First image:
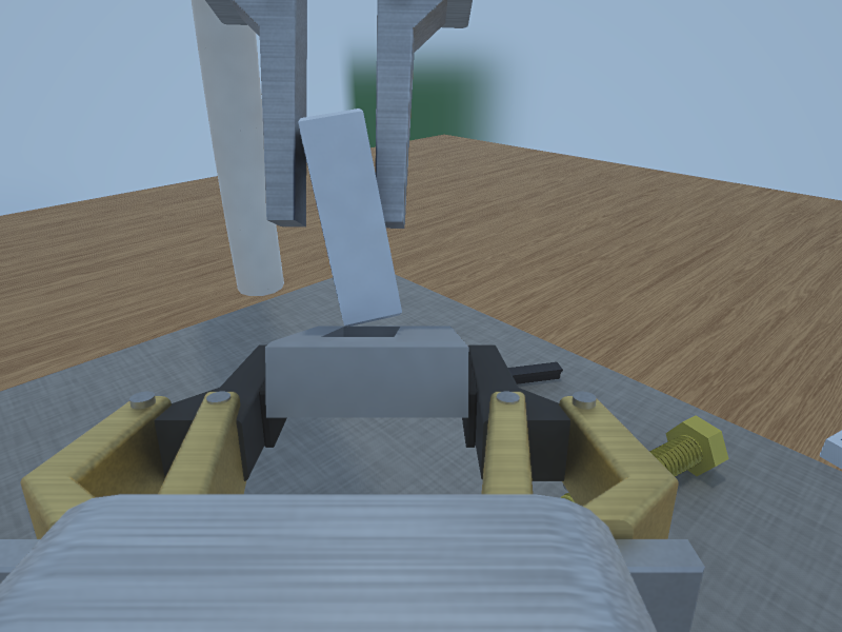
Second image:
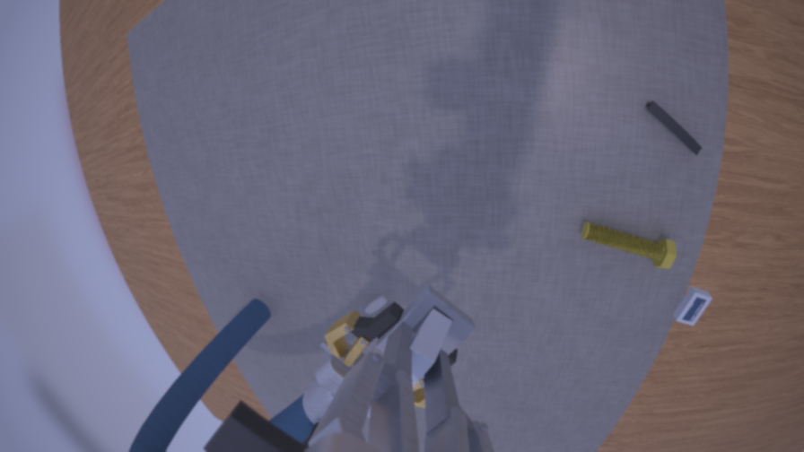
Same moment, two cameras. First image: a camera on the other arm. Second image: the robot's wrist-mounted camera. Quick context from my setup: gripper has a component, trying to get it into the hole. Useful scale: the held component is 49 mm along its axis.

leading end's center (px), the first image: x=366, y=306
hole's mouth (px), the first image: x=365, y=331
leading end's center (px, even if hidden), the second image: x=429, y=333
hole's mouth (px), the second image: x=425, y=332
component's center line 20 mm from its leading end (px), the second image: x=420, y=348
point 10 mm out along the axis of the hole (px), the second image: x=425, y=339
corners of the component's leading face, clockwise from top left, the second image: x=433, y=309, x=450, y=320, x=424, y=355, x=408, y=344
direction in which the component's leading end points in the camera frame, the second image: [0.32, -0.18, 0.93]
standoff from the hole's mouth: 6.5 mm
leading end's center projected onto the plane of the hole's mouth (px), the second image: x=428, y=329
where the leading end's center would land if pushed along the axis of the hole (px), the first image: x=367, y=330

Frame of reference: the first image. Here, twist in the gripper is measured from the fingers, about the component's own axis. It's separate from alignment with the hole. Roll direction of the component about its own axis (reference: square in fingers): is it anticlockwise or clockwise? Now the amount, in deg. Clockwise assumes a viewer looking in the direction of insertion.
11° anticlockwise

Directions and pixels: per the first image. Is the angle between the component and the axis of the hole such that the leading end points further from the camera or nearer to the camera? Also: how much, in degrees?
12° further

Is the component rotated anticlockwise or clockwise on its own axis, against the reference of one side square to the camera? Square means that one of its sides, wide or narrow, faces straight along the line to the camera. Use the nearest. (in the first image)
anticlockwise

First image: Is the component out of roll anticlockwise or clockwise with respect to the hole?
anticlockwise

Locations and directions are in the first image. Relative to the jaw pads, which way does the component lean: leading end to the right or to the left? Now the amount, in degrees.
11° right

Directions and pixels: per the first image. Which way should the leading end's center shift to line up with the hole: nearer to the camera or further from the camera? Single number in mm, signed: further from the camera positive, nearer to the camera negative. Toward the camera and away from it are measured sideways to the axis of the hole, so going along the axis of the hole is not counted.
-3.2

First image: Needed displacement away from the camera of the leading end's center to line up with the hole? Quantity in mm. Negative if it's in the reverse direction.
-3.2

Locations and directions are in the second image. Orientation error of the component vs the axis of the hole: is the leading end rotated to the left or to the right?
right

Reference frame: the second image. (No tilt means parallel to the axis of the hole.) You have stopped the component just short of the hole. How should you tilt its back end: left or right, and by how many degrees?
Right, 16°
